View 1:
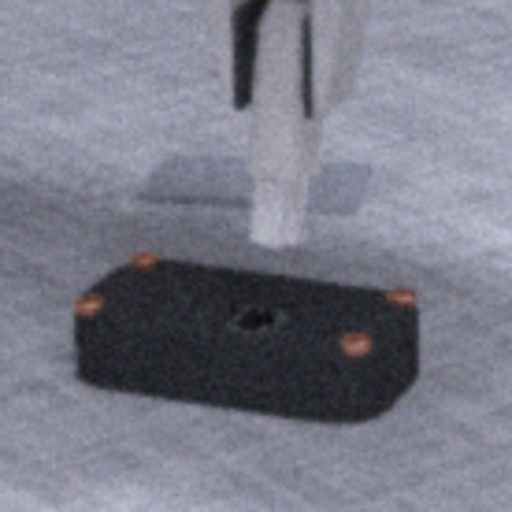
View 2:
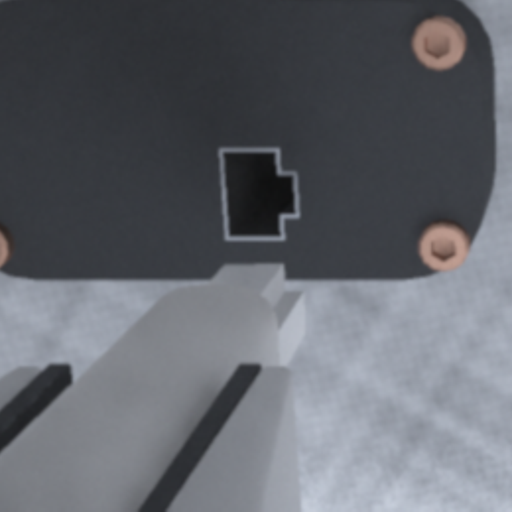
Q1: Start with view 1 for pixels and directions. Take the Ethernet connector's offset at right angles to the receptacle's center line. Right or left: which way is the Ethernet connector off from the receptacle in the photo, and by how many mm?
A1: Right, 5 mm
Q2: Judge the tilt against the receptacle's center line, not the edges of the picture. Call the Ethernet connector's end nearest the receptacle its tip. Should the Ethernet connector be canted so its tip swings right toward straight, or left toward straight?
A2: Right
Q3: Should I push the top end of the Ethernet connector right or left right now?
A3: Left
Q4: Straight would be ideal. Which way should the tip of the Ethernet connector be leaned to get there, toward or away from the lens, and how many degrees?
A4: Away from the lens, 2°
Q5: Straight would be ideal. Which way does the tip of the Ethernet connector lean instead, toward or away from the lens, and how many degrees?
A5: Toward the lens, 2°
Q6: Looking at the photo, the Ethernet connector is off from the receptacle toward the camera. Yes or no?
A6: Yes
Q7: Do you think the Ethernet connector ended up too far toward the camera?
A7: Yes
